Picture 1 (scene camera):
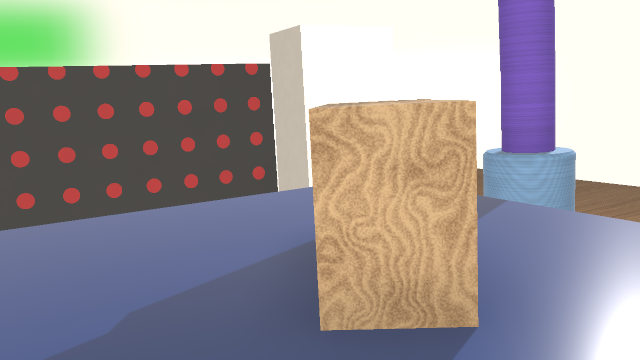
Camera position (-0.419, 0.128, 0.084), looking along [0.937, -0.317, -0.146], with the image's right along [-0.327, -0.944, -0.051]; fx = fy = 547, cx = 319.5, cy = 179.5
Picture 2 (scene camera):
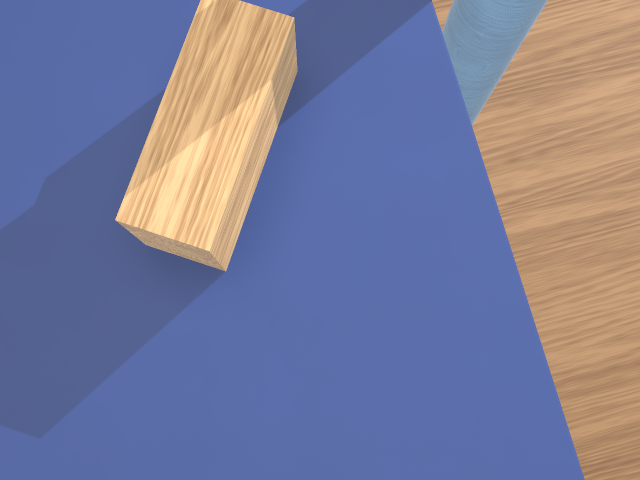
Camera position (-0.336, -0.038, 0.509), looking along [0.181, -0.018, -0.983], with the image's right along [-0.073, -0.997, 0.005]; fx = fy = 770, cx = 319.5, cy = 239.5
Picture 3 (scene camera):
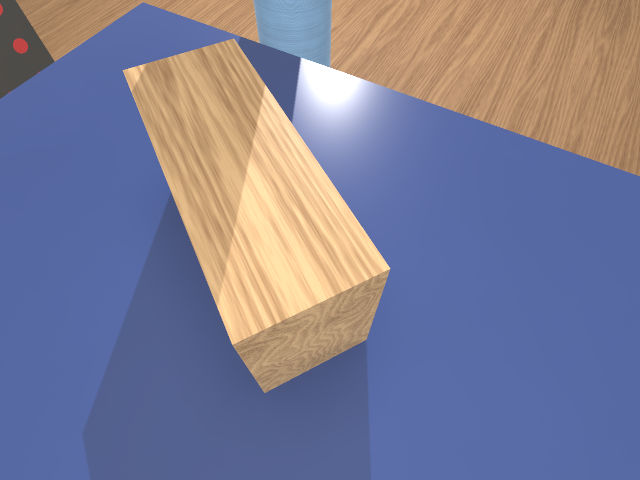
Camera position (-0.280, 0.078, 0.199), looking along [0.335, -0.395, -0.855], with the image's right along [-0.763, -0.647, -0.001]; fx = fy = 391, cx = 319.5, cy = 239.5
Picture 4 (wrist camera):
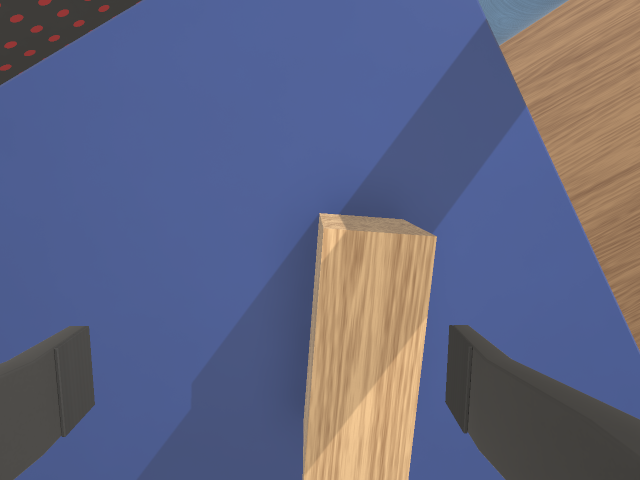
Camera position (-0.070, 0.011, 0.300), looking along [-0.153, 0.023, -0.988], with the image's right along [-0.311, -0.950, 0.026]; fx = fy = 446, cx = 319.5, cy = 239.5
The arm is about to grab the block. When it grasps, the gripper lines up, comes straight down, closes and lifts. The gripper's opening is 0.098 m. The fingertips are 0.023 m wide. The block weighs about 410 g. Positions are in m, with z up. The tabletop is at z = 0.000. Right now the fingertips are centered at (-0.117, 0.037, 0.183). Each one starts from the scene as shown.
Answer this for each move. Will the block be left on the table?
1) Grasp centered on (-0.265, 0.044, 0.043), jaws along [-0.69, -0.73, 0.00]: Yes
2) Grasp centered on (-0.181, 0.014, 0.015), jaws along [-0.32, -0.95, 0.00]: No
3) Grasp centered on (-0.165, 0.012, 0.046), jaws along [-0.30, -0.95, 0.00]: No
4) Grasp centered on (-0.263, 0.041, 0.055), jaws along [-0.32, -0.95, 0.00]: Yes
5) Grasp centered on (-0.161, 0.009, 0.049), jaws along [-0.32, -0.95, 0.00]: No
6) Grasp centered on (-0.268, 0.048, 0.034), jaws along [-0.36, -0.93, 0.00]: Yes
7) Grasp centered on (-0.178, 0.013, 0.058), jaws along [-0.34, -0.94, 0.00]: No
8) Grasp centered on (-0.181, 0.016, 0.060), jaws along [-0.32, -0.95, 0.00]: No
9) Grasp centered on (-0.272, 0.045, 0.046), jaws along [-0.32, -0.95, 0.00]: Yes
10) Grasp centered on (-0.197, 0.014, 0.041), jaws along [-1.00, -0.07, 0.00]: Yes
